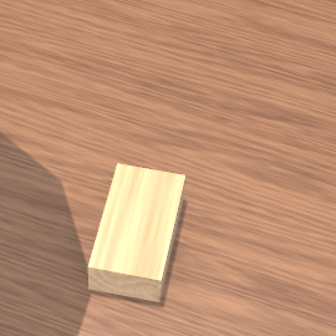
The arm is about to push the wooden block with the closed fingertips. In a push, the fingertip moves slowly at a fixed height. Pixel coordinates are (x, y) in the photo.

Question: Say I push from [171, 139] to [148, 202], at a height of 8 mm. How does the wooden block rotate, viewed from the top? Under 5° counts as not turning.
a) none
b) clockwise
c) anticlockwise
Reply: a
